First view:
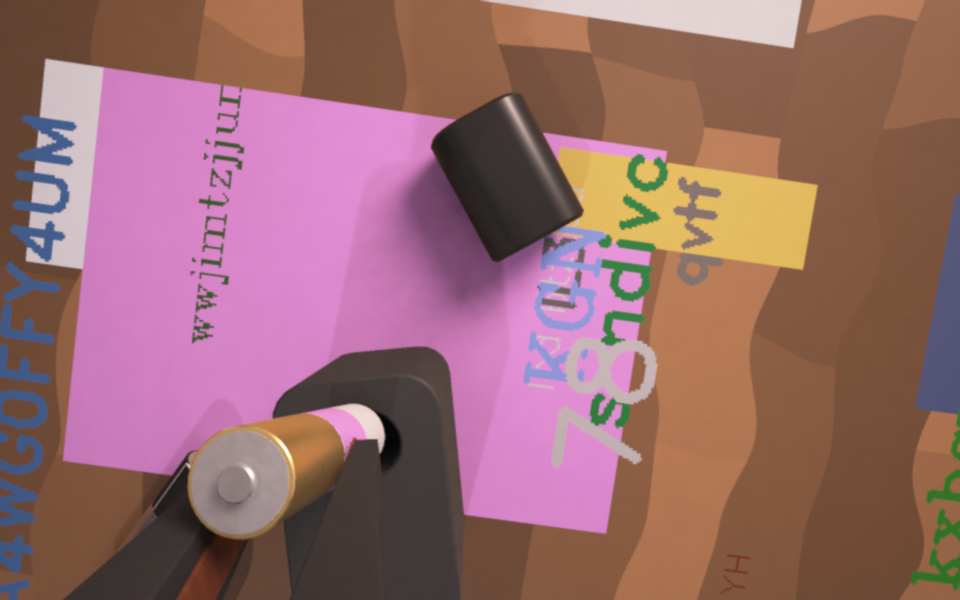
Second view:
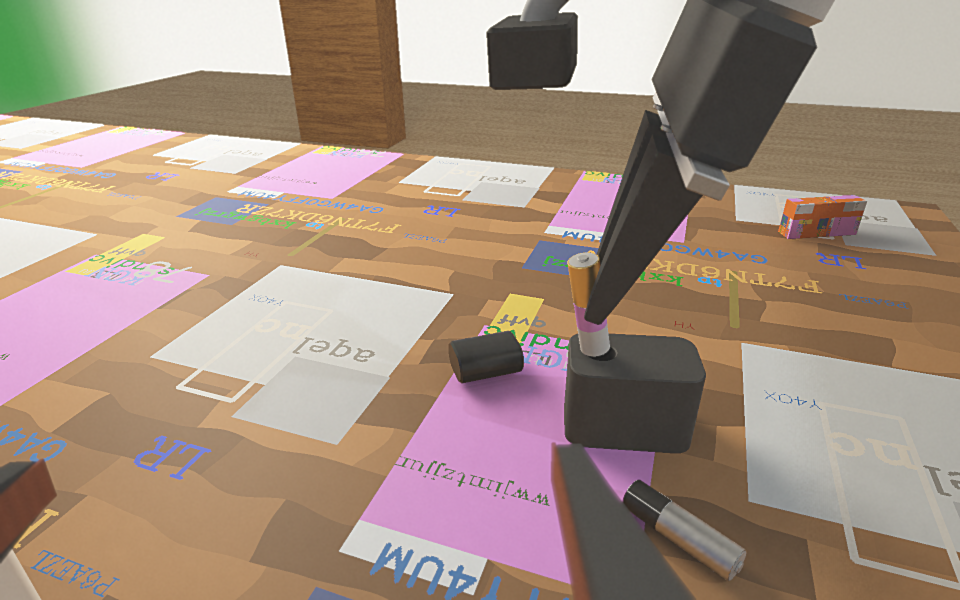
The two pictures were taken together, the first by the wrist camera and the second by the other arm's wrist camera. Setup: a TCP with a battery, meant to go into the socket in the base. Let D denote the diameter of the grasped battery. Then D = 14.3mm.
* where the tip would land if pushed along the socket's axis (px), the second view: [594, 353]
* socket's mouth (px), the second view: [600, 351]
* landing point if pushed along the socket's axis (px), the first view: [356, 432]
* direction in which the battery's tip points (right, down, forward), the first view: [0.06, 0.13, 0.99]
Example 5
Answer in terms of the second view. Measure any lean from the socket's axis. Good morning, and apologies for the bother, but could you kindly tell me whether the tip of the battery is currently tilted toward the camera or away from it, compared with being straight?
Away
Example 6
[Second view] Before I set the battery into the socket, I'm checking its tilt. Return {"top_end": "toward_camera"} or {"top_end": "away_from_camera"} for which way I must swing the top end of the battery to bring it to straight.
{"top_end": "away_from_camera"}
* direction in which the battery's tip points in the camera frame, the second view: [0.21, 0.83, 0.52]
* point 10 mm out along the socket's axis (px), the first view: [357, 460]
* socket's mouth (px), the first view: [366, 445]
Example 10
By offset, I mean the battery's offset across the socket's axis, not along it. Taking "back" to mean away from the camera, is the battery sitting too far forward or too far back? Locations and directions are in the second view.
too far forward
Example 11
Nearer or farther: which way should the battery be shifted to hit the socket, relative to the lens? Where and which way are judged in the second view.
Farther
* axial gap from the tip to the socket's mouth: 3.5 mm
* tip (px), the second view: [595, 347]
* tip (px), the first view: [352, 436]
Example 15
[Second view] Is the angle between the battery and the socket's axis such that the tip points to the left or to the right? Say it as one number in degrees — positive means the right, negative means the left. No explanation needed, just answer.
10.6
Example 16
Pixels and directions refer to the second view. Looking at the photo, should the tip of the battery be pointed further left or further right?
It should be pointed further left.
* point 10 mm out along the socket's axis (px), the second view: [602, 334]
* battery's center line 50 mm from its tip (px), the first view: [239, 482]
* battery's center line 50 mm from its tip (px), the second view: [583, 259]
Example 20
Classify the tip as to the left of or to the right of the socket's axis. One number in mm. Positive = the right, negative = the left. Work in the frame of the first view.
-2.4
